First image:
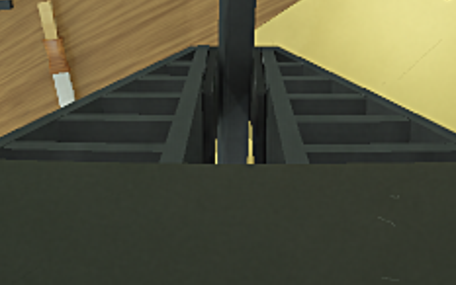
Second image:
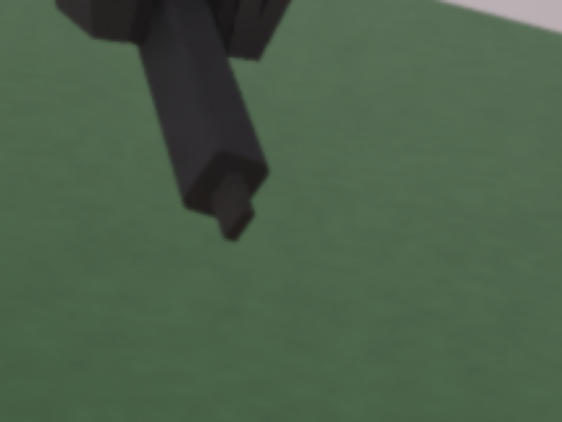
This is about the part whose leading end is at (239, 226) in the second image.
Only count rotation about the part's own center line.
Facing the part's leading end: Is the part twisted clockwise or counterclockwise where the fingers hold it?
Clockwise
